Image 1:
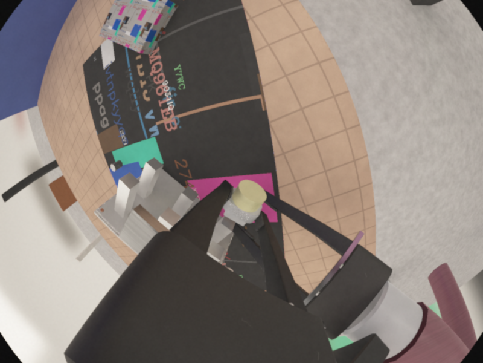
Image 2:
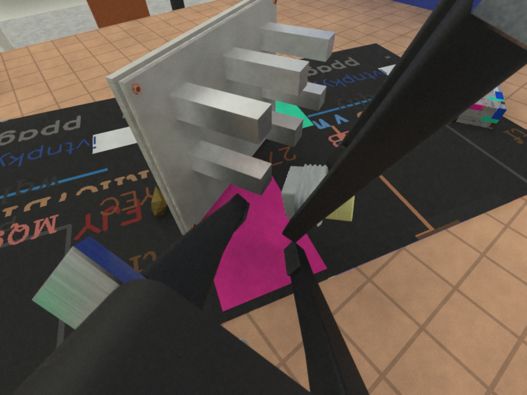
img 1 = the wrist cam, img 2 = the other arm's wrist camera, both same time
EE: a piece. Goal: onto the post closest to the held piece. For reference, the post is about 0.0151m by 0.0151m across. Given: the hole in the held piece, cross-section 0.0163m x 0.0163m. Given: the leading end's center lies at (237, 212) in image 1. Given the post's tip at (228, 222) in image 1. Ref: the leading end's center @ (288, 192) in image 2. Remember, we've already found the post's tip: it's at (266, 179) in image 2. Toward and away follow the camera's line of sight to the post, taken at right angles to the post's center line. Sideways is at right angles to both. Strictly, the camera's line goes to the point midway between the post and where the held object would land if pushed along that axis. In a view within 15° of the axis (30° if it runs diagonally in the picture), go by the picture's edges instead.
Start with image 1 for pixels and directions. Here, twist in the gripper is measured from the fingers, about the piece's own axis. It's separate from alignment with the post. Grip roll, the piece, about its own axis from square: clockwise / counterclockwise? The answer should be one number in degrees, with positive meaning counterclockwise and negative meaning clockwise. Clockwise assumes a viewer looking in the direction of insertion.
+1
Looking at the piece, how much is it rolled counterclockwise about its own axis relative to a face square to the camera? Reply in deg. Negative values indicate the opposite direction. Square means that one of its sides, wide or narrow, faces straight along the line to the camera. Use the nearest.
+8
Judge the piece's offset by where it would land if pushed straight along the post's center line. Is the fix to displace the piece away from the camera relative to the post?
No
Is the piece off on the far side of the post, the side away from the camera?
Yes
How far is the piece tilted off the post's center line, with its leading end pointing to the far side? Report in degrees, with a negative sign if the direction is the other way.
+13
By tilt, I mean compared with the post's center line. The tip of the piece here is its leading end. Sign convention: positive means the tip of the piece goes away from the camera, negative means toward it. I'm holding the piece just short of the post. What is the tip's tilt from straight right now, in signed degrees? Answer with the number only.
13
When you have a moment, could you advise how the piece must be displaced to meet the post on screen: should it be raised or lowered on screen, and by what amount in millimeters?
Lowered, 1.8 mm
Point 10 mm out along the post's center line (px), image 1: (233, 218)
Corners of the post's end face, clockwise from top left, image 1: (225, 214), (235, 222), (232, 231), (221, 223)
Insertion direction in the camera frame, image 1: [-0.59, 0.64, 0.50]
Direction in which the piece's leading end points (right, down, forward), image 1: [-0.39, 0.64, 0.66]
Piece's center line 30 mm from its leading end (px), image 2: (338, 196)
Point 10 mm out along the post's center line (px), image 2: (280, 184)
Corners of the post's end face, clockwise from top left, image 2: (271, 163), (271, 180), (261, 195), (260, 179)
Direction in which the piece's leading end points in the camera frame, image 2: [-0.93, -0.09, 0.34]
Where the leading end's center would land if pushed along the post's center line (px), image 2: (266, 184)
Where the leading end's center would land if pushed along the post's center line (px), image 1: (229, 219)
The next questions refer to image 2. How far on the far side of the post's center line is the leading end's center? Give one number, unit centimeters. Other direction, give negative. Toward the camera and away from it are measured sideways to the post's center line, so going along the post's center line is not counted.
+0.41
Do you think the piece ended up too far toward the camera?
No
